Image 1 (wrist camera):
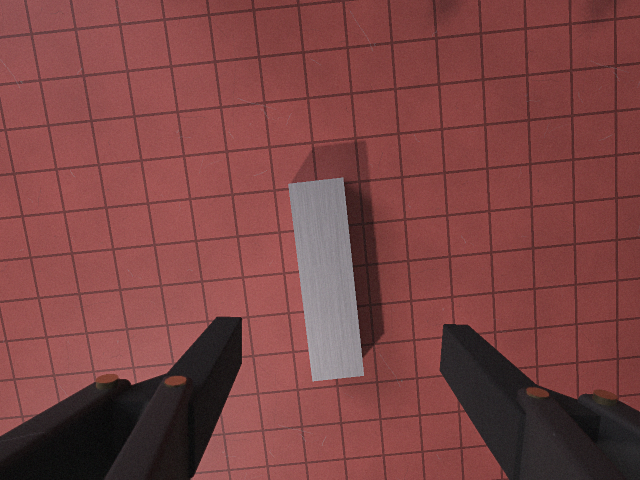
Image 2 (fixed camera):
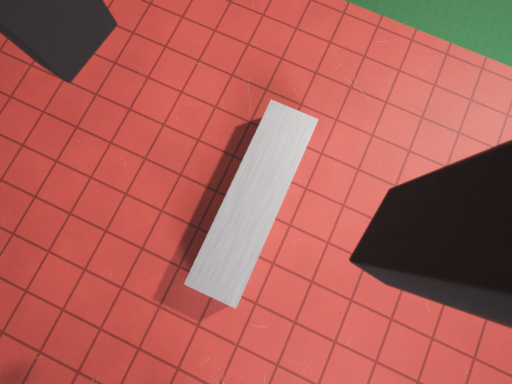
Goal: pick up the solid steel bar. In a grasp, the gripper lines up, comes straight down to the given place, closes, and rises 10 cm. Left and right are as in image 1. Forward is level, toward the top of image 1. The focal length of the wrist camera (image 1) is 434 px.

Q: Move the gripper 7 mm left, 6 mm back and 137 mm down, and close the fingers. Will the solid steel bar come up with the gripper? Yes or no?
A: Yes
